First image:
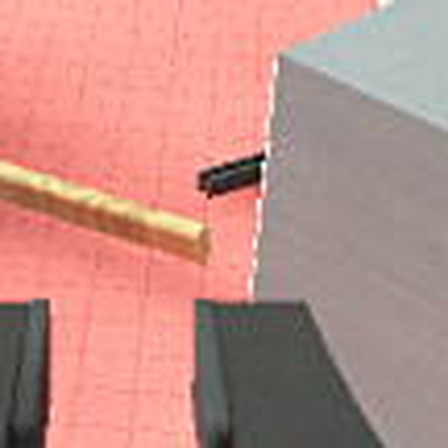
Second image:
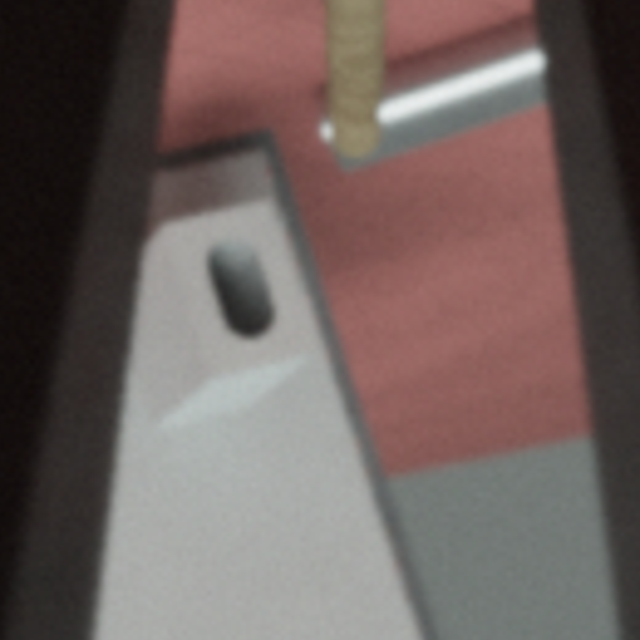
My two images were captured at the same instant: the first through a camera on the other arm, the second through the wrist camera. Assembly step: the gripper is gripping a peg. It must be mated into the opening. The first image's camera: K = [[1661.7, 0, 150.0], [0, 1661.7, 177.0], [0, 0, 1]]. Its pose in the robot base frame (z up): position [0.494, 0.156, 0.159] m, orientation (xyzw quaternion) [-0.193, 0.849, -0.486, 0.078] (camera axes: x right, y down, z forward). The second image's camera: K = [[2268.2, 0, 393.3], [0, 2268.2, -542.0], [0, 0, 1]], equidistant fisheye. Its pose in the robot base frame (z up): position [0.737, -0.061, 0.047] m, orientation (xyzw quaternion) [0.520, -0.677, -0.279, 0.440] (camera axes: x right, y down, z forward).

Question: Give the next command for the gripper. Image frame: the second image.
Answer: Swing the peg's rear end 14.4 degrees to the right and 2.1 degrees toward the top of the picture, pivoting on its tip. Turn it 17.7 degrees anticlockwise, as seen from its rear end. Shift the peg 4.1 mm to the left and 9.9 mm toward the bottom of the picture. Then push it straight in.
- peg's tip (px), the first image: [204, 245]
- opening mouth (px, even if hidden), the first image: [279, 275]
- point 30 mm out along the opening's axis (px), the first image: [137, 195]
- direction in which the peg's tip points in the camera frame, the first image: [0.87, 0.26, -0.42]
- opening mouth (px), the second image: [241, 288]
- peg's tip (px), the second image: [355, 105]
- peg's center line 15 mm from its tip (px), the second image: [355, 48]
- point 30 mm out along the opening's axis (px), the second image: [329, 198]
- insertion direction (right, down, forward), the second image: [-0.26, 0.54, 0.80]
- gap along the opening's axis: 20.9 mm
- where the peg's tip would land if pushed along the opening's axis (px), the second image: [292, 177]
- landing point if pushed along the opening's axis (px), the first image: [303, 301]

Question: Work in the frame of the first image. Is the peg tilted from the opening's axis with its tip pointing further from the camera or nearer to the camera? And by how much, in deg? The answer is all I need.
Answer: 9.4 degrees further
